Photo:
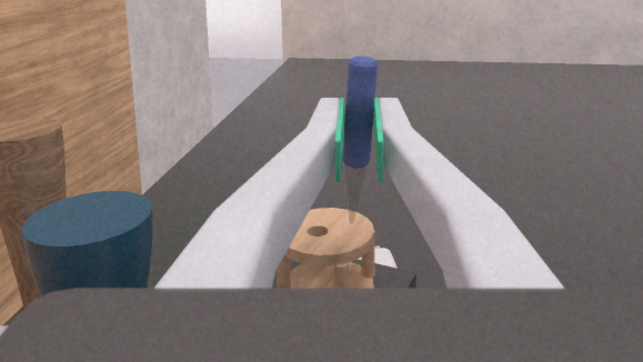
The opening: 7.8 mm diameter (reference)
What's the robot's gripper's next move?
Swing the grasped dropper's top 4 degrees left and 5 degrees away from the camera, pivoting on its tip. Move the grasped dropper 11.8 mm left and 13.8 mm away from the camera. Then guide it straight in.
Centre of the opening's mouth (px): [317, 231]
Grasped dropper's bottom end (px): [351, 222]
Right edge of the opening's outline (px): [328, 230]
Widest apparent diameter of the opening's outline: 22 px
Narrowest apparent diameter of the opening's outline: 11 px
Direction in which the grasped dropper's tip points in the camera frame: [-0.07, 0.95, 0.30]
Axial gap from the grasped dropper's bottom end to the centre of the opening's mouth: 10.3 mm
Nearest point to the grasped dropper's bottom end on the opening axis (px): [317, 204]
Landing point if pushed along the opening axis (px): [351, 250]
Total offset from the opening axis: 18.2 mm
